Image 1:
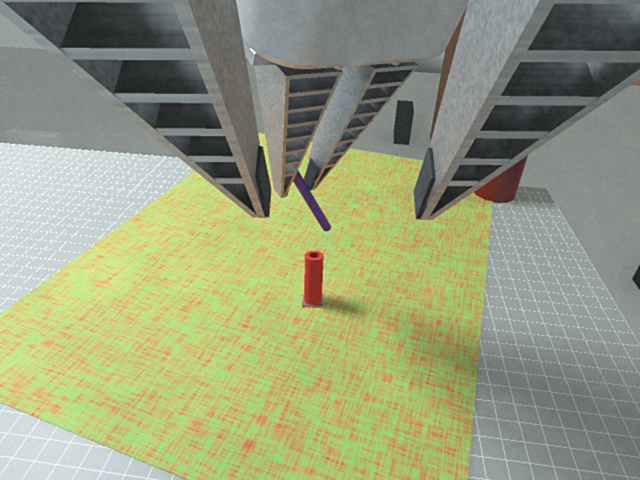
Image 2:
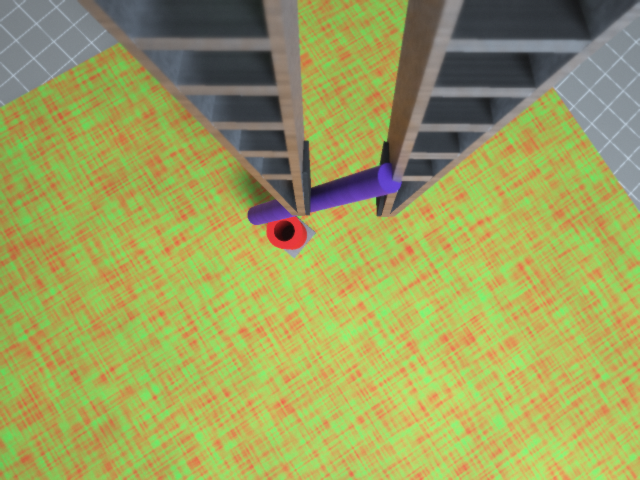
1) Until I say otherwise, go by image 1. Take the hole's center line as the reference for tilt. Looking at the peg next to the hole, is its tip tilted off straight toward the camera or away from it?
Its tip is tilted off away from the camera.
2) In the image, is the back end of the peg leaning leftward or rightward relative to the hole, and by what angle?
Leftward, 23°
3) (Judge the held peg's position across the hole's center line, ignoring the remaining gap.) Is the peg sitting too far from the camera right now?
Yes
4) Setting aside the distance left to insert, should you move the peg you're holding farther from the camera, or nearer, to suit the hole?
Nearer
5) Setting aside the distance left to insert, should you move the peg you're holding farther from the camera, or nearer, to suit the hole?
Nearer
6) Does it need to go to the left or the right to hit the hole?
left
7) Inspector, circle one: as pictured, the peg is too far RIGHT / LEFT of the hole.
Right
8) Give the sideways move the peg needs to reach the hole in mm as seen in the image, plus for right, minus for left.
-8 mm
